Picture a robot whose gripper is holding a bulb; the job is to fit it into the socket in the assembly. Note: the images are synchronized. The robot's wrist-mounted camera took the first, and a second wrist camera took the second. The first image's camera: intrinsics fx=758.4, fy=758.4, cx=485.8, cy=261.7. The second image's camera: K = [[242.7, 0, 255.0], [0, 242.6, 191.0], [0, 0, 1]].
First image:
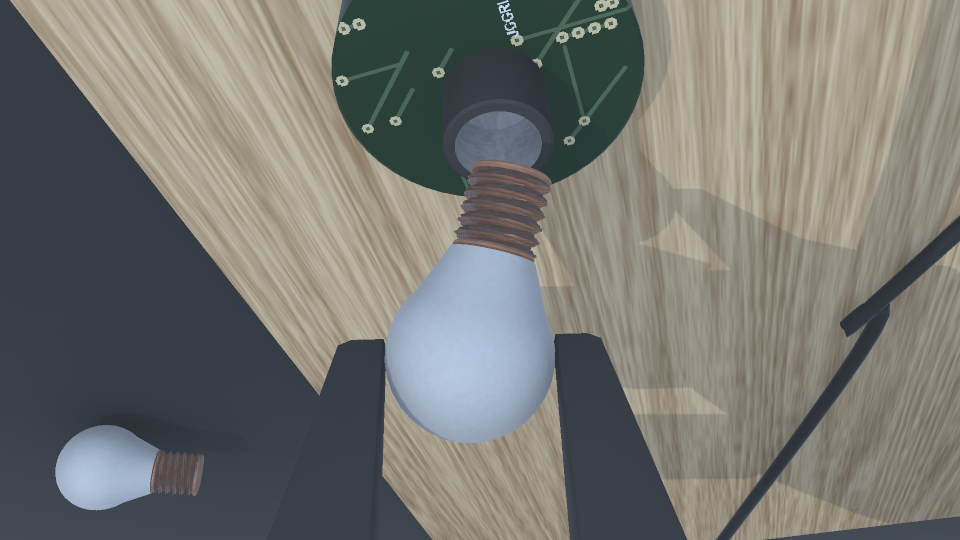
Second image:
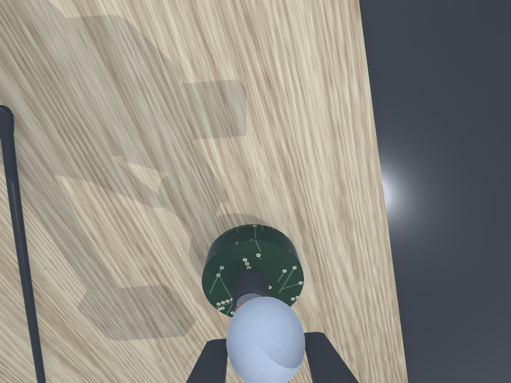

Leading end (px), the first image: (511, 172)
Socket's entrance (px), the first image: (498, 146)
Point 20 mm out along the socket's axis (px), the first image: (504, 248)
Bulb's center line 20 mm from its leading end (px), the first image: (480, 312)
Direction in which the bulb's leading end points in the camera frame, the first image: [0.22, -0.97, 0.12]
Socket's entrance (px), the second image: (251, 304)
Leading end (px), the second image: (247, 316)
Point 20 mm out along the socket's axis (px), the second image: (252, 352)
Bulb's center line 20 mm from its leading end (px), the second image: (260, 332)
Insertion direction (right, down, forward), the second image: [-0.04, -0.37, 0.93]
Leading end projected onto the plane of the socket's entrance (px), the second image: (247, 305)
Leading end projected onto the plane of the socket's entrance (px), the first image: (509, 146)
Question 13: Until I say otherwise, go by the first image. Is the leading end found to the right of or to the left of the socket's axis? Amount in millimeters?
1.6 mm right
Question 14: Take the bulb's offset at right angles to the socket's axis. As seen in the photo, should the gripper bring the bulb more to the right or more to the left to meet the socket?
It should bring it more to the left.
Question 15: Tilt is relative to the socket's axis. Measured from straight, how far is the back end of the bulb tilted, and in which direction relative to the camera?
34°, away from the camera
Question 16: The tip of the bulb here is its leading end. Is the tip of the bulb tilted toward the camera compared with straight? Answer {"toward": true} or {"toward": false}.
{"toward": true}
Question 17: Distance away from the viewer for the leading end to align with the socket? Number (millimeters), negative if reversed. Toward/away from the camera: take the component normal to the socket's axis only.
-0.2
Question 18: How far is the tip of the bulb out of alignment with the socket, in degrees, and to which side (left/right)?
16 degrees, right
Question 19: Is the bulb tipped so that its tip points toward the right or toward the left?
Its tip points toward the right.
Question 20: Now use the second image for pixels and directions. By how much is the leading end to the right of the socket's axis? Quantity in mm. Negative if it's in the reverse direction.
-1.6
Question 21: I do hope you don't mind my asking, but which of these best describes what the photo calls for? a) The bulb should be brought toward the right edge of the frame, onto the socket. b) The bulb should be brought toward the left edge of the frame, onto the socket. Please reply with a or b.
a
